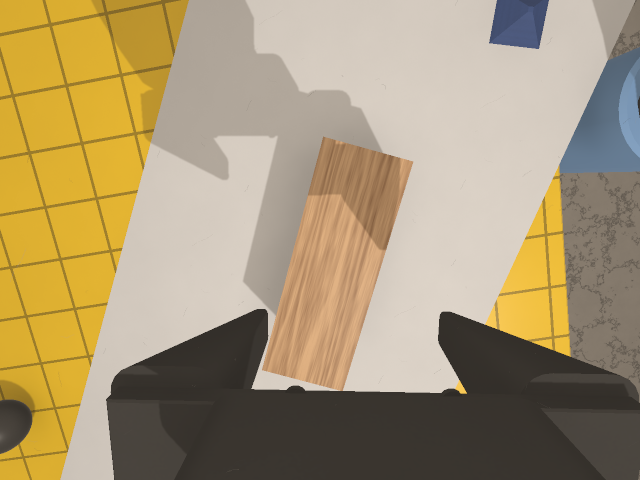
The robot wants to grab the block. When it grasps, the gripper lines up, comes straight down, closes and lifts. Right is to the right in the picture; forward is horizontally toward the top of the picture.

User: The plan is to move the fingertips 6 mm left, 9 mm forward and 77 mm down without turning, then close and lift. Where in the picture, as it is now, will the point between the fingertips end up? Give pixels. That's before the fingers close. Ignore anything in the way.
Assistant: (334, 262)

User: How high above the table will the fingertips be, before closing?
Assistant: 58 mm

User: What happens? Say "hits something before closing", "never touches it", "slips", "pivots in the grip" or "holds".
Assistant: holds
